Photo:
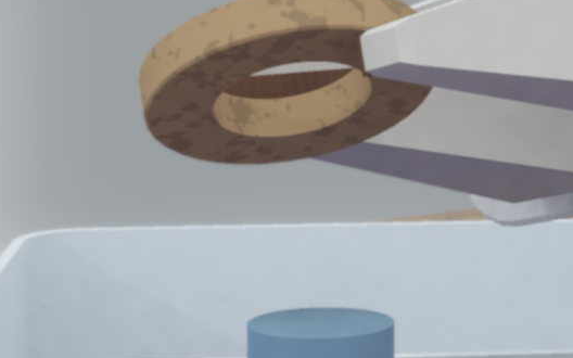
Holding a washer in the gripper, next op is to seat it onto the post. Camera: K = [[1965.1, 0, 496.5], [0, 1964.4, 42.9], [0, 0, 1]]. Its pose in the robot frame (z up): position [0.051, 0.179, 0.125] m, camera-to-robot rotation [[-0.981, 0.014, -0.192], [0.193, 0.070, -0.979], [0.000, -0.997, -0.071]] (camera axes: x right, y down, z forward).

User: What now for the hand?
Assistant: Swing the washer's top 9.1 degrees to the right and 32.1 degrees nearer to the camera, pivoting on its bottom. Move the washer 2.9 mm to the right. Then slide it straight on.
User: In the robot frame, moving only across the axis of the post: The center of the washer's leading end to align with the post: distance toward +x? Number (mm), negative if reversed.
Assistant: -2.9
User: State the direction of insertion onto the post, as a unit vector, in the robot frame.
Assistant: [0.00, 0.00, -1.00]
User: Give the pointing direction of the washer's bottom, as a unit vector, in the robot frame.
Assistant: [-0.11, 0.54, -0.84]
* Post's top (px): (320, 322)
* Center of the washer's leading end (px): (292, 100)
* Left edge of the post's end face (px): (246, 323)
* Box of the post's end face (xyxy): [246, 307, 393, 338]
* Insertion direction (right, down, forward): [0.00, 1.00, 0.07]
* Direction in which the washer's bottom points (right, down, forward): [0.21, 0.87, -0.45]
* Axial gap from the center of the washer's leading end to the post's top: 25.1 mm
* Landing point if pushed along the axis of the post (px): (294, 323)
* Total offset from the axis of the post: 3.0 mm
